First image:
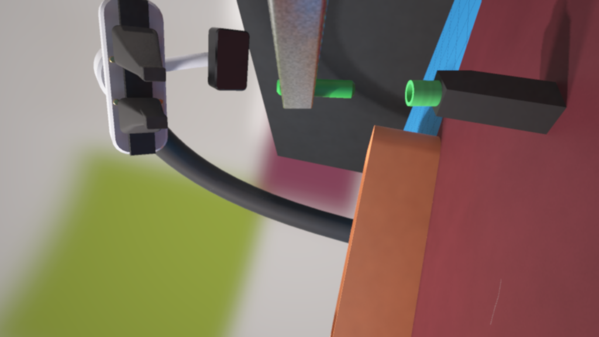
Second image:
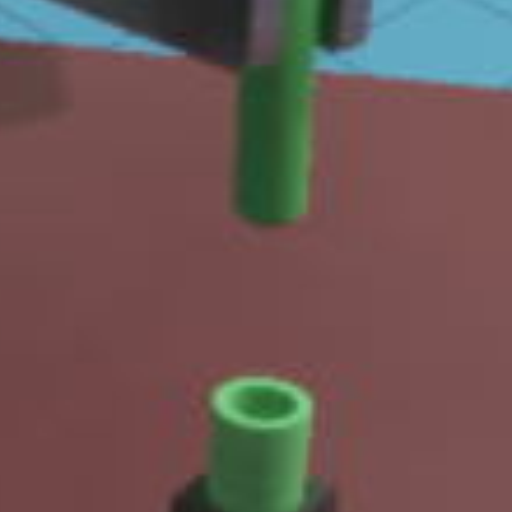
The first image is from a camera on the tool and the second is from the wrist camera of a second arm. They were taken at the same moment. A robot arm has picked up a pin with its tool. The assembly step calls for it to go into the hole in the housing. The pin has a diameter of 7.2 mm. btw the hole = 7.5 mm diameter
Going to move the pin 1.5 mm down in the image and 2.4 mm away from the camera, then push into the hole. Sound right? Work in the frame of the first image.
Not yet. That move goes the wrong way. Tilt the pin's rear end 2 deg down in the image, pivoting on its leading end. Move the pin 1.5 mm down in the image and 2.4 mm towards the camera. Then push it straight in.
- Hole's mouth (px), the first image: (409, 93)
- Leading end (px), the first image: (354, 89)
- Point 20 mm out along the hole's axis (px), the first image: (360, 93)
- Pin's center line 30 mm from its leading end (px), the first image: (282, 86)
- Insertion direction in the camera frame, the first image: [1.00, 0.00, 0.00]
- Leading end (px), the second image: (268, 217)
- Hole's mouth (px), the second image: (262, 402)
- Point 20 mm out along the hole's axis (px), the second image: (278, 228)
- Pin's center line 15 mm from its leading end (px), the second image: (275, 72)
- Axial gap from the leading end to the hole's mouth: 22.2 mm
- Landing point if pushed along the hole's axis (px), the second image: (250, 413)
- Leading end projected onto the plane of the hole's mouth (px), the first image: (407, 89)
